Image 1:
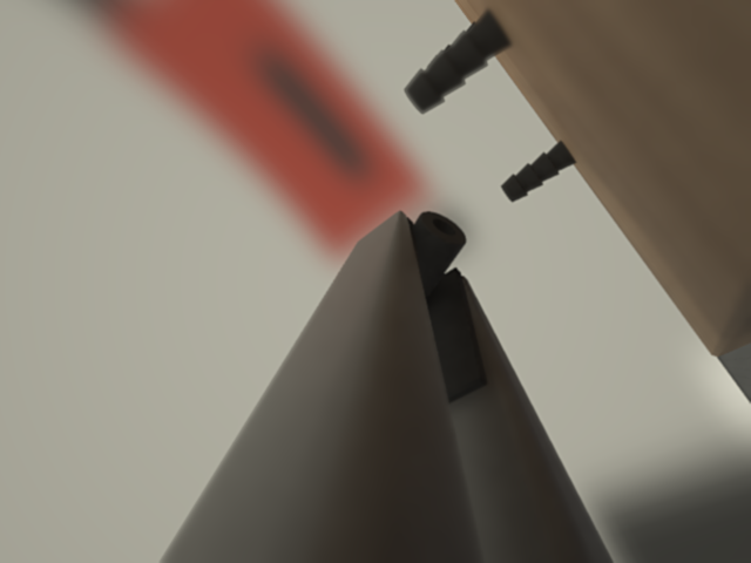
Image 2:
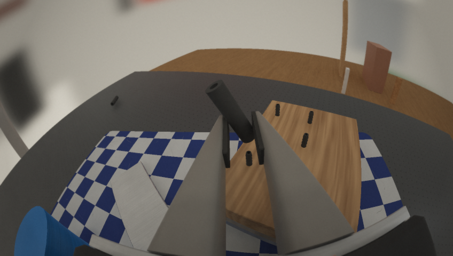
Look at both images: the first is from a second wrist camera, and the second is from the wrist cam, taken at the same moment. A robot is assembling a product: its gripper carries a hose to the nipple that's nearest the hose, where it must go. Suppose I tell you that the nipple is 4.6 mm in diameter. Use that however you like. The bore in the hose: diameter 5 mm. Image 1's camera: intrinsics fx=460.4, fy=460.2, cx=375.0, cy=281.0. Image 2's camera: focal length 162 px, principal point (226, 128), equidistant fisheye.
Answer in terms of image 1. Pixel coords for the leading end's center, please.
(444, 227)
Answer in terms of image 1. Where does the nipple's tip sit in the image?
(506, 194)
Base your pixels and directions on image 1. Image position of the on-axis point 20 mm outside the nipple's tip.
(417, 255)
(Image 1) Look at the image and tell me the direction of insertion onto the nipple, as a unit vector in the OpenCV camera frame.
[0.75, -0.52, -0.41]
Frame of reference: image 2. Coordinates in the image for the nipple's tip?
(248, 152)
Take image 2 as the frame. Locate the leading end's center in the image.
(248, 136)
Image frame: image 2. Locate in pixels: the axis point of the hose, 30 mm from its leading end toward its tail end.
(224, 100)
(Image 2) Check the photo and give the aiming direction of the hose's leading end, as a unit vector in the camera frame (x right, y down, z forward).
[0.51, 0.66, 0.55]
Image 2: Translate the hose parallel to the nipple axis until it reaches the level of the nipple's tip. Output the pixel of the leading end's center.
(249, 150)
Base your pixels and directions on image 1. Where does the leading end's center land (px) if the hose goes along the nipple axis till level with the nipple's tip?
(501, 186)
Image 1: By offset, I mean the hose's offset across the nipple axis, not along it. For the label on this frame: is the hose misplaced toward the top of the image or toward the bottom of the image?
Top
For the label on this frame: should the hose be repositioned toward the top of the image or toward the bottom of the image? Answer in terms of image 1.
Bottom
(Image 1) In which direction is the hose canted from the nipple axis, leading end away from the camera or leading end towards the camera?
Towards
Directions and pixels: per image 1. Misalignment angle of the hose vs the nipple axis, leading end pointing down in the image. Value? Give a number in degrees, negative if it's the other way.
-20
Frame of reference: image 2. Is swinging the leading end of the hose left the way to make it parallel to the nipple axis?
Yes
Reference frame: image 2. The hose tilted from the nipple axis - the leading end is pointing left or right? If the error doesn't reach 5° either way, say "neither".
Right
